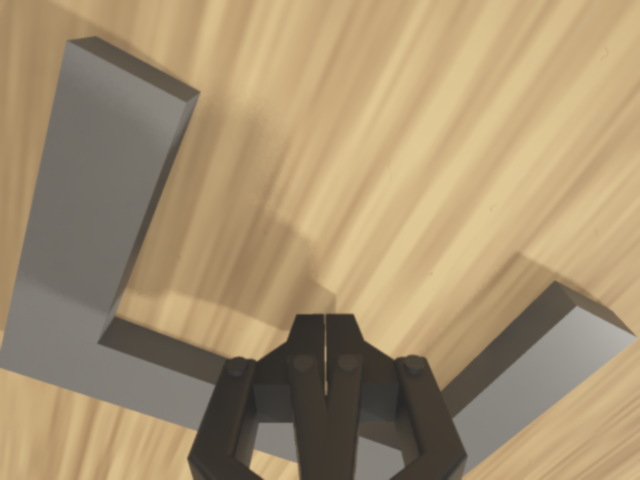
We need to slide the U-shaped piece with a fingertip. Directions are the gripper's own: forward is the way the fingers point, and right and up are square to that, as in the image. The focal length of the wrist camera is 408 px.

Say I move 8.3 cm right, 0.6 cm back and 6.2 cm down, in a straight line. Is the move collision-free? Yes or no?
No

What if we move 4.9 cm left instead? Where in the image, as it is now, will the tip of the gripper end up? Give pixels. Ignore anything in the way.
[153, 333]
